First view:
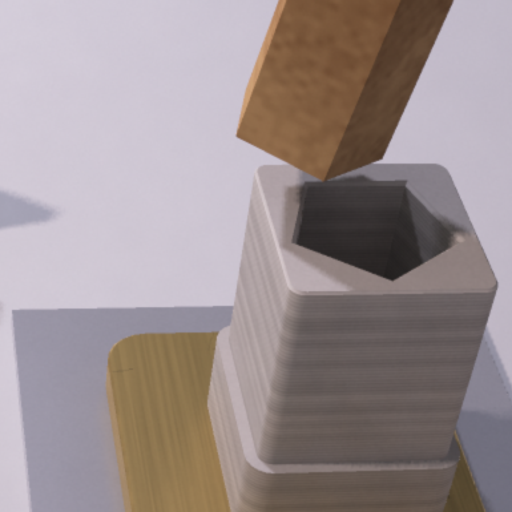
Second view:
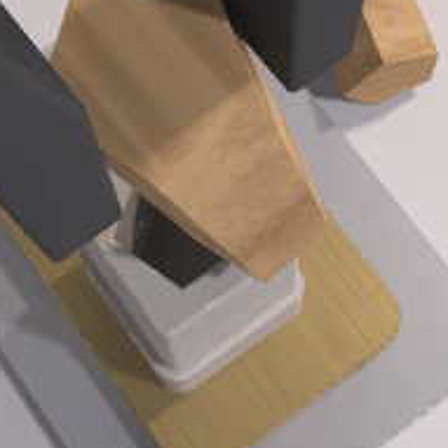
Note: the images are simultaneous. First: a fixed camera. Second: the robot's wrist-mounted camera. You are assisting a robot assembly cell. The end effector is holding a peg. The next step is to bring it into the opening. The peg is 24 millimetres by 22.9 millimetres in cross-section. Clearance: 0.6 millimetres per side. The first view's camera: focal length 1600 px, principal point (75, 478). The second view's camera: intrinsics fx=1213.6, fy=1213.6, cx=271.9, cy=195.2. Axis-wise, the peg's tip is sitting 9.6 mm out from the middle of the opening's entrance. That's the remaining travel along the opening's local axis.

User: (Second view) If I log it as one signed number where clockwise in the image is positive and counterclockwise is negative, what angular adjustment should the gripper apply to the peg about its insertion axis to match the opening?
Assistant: 2.0°
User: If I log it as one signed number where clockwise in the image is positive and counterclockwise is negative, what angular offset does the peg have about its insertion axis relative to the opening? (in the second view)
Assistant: -2.0°
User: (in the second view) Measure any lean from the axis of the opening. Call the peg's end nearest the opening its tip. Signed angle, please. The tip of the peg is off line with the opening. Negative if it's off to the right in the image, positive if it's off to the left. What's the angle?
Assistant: -9.6°
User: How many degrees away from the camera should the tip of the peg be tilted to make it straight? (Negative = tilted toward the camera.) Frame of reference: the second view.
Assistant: -6.2°
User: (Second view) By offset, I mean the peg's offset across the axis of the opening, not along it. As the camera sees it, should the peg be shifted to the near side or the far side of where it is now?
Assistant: the far side
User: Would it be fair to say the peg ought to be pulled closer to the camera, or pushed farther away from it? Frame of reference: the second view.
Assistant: pushed
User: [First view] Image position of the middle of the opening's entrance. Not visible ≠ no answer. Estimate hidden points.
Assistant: (372, 224)
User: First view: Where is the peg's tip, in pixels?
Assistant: (304, 133)
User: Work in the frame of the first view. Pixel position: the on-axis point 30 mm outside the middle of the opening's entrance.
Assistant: (411, 48)
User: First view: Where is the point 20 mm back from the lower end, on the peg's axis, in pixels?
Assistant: (351, 16)
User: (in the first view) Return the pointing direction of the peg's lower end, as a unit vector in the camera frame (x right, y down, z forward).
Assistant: [-0.25, 0.70, 0.67]
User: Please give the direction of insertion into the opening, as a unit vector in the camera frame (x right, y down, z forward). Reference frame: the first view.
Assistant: [-0.05, 0.71, 0.71]
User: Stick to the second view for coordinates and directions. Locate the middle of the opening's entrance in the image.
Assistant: (182, 216)
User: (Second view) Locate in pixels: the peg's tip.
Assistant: (261, 212)
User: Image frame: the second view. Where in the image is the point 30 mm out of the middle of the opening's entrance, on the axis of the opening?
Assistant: (172, 158)
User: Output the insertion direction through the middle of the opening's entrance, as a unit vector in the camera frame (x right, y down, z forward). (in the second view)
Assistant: [-0.02, 0.32, 0.95]
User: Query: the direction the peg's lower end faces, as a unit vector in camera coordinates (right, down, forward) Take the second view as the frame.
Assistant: [0.14, 0.20, 0.97]
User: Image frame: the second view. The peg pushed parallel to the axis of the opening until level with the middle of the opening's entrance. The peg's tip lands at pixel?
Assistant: (260, 228)
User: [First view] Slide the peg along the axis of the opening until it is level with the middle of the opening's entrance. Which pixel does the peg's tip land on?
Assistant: (294, 186)
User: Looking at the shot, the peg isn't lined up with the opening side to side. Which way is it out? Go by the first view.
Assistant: Left
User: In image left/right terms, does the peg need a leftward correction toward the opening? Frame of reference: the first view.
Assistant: No
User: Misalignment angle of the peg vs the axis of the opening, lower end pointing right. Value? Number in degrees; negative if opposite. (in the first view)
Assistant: -10.8
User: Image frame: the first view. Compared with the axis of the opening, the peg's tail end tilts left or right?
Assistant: right
